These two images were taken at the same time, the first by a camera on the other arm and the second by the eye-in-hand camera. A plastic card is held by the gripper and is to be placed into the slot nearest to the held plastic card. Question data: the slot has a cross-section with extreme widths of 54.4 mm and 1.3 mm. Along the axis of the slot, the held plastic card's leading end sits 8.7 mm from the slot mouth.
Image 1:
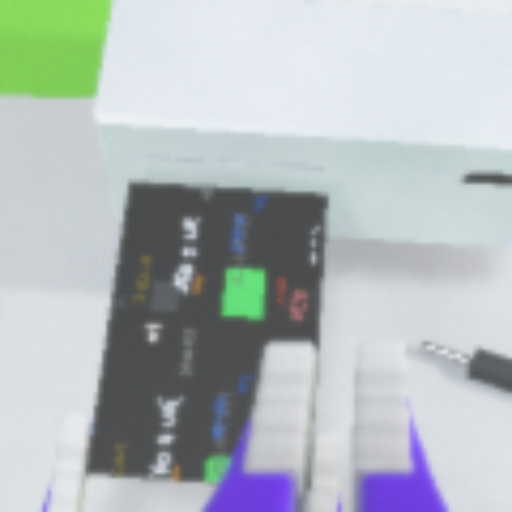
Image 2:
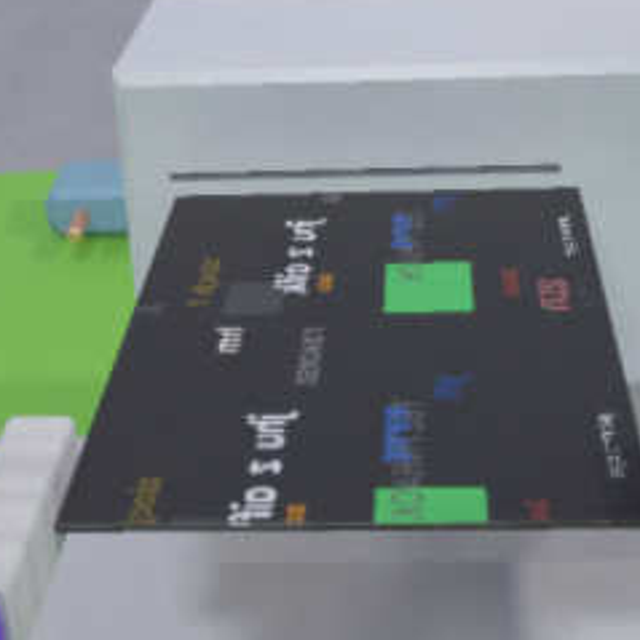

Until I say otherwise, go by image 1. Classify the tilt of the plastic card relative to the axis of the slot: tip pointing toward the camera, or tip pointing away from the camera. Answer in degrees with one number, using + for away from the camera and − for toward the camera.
0
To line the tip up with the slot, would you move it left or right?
left
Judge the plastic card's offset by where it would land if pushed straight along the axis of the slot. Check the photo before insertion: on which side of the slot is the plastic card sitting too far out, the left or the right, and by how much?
The right, 1.8 mm
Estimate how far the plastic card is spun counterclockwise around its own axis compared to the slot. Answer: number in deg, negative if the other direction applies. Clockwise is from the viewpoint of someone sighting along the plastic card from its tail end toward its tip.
0
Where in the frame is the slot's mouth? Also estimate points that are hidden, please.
(224, 161)
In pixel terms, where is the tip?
(228, 187)
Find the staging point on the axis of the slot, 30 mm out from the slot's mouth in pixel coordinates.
(214, 253)
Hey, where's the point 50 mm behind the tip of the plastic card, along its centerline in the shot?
(211, 350)
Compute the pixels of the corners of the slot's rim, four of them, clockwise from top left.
(129, 154), (320, 166), (319, 169), (129, 157)
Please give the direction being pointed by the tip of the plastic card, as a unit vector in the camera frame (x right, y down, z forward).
[0.06, -0.90, 0.42]
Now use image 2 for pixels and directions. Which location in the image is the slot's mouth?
(363, 173)
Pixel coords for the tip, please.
(375, 193)
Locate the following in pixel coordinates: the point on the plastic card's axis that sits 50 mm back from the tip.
(364, 354)
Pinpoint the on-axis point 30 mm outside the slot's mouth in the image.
(356, 254)
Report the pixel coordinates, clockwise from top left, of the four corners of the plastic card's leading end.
(185, 194), (568, 186), (568, 192), (186, 201)
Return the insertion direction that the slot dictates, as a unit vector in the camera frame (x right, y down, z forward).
[0.06, -0.52, 0.85]
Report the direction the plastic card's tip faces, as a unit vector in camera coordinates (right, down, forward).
[0.06, -0.52, 0.85]
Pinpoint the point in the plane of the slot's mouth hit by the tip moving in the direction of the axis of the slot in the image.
(377, 172)
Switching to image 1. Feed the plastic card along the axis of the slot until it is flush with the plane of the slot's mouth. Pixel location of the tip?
(231, 161)
